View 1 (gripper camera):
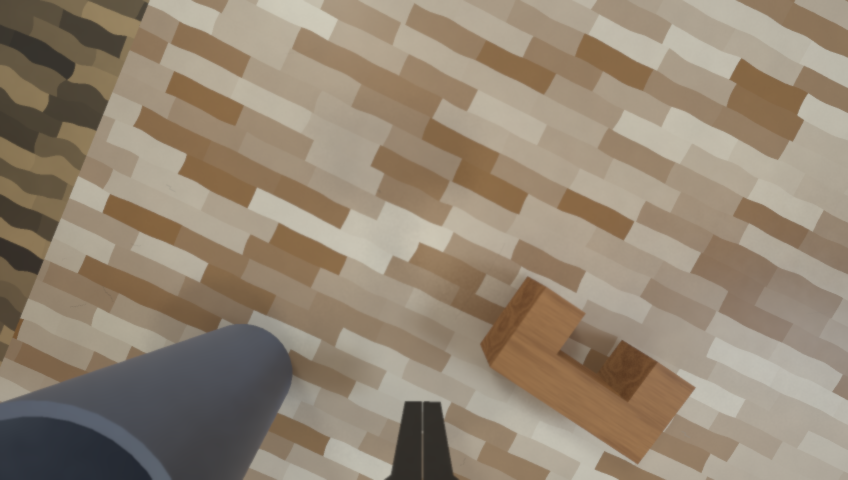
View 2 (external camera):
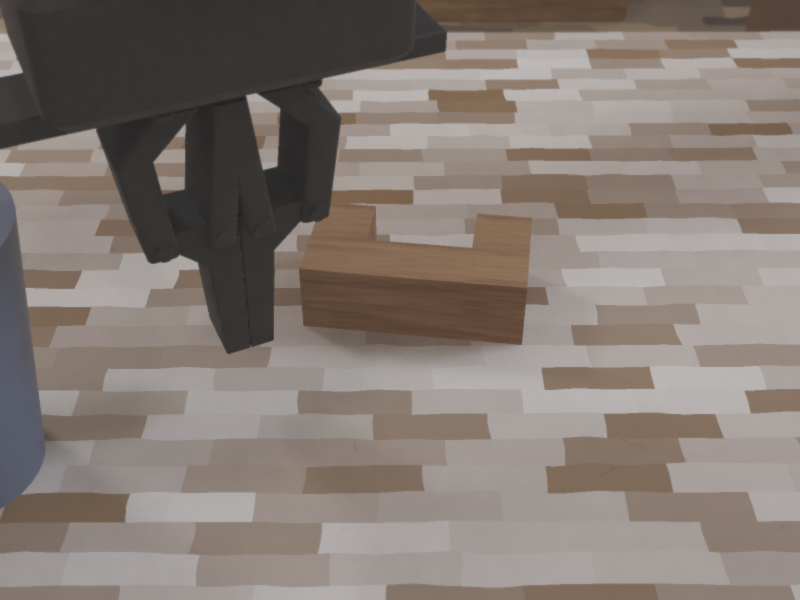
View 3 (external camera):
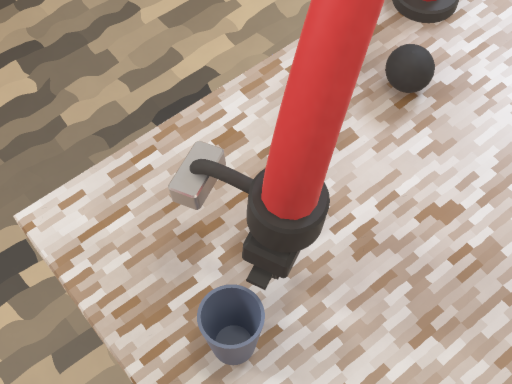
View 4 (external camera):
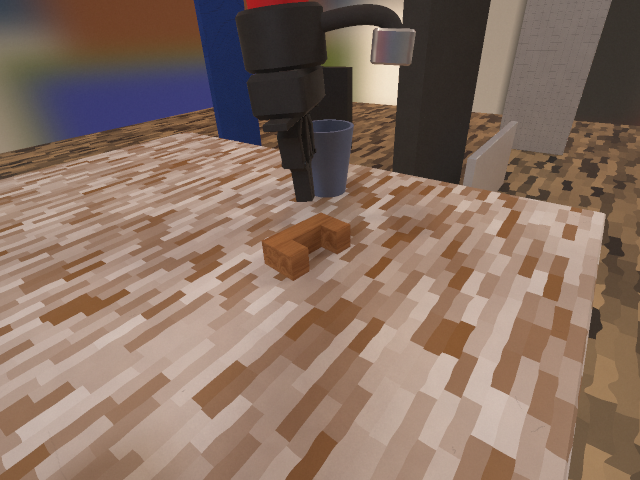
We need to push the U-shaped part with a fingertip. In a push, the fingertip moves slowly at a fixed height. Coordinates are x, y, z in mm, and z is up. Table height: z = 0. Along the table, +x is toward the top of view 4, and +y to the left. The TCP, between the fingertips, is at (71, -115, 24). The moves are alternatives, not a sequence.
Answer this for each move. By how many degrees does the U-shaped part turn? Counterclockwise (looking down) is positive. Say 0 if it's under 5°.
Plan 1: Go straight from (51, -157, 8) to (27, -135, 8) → 0
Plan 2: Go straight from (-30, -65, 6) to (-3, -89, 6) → -11
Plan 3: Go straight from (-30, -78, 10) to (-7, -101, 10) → 0
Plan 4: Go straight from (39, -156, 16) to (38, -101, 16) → 38
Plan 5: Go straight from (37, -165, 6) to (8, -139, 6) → -16
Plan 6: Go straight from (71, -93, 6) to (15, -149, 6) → -44
